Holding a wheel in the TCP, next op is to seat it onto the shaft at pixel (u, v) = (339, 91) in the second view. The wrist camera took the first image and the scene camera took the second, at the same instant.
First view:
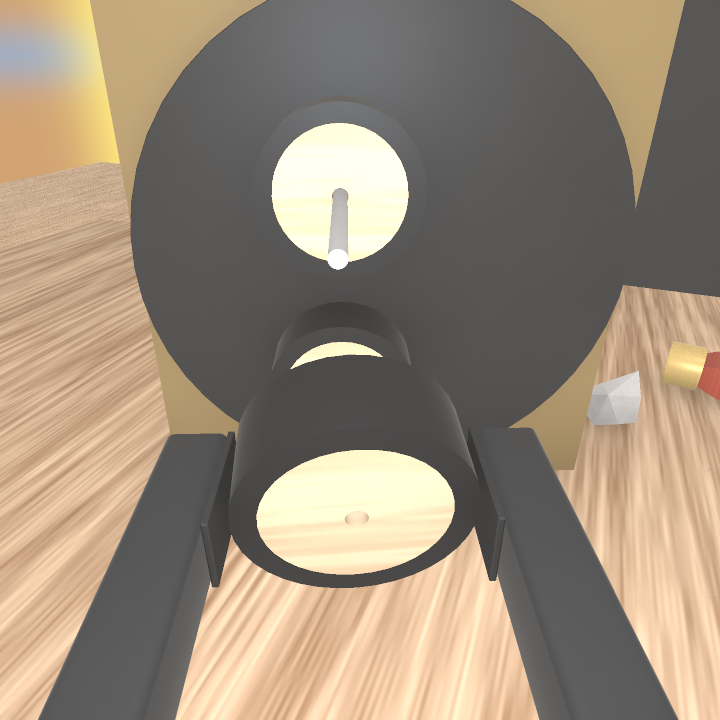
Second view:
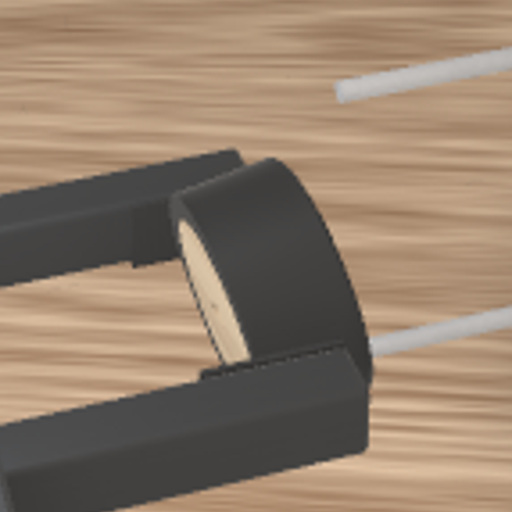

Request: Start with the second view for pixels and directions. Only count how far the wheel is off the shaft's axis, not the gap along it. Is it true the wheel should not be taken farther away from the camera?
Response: Yes

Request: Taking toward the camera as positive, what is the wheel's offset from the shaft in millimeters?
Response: -20.2 mm

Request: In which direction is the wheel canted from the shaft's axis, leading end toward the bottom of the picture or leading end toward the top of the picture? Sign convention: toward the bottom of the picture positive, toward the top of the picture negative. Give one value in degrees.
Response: -10

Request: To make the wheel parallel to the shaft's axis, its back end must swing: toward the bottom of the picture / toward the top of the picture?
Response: up

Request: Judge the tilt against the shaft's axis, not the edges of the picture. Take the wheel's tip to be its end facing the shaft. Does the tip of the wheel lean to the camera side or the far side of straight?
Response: It leans to the camera side, by 3°.
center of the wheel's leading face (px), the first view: (348, 439)
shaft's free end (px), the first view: (337, 259)
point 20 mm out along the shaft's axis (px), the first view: (336, 307)
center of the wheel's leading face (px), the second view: (319, 273)
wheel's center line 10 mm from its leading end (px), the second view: (263, 295)
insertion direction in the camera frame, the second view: [0.97, -0.18, 0.18]
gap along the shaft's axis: 3.6 mm
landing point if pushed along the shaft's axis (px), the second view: (340, 269)
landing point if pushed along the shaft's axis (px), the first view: (348, 428)
